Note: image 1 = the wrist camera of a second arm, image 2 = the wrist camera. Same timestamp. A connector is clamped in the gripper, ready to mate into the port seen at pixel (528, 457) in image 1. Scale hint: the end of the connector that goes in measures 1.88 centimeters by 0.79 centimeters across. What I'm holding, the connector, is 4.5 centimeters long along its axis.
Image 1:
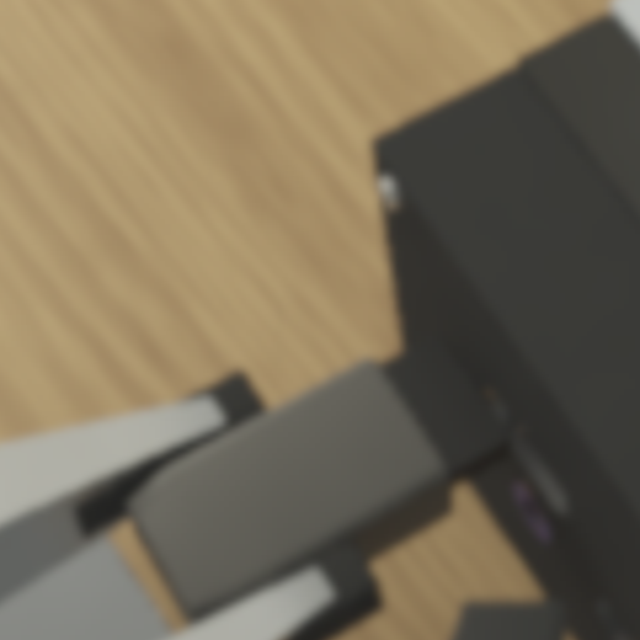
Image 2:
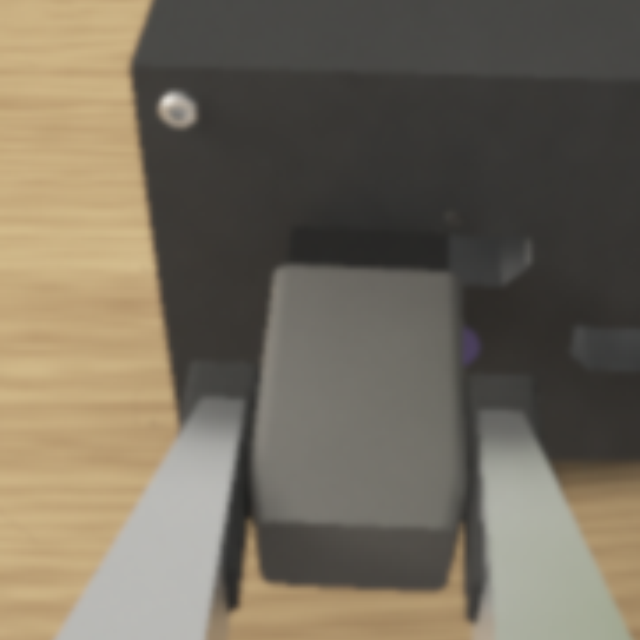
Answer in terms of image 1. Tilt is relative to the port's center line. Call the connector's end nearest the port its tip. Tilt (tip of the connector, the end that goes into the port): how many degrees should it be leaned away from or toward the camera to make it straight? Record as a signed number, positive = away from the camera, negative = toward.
-2°
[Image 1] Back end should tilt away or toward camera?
away
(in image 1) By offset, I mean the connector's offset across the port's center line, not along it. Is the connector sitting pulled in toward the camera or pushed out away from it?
Pushed out away from the camera, 2.3 mm.
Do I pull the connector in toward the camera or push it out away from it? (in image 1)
Pull it in toward the camera, 2.3 mm.
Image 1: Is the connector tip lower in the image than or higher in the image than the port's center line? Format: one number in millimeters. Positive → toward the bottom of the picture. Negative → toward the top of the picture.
-10.2
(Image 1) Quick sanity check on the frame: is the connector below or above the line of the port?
Above
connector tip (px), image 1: (475, 397)
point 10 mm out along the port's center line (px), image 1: (461, 496)
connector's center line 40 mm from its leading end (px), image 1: (199, 555)
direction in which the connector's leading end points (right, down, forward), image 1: [0.81, -0.41, 0.43]
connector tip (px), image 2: (368, 253)
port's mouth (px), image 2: (451, 260)
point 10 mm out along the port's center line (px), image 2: (452, 318)
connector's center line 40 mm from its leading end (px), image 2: (356, 518)
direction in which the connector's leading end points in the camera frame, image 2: [0.05, -0.57, 0.82]
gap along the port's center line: 1.7 mm
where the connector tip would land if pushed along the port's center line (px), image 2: (369, 243)
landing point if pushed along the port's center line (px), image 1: (487, 390)
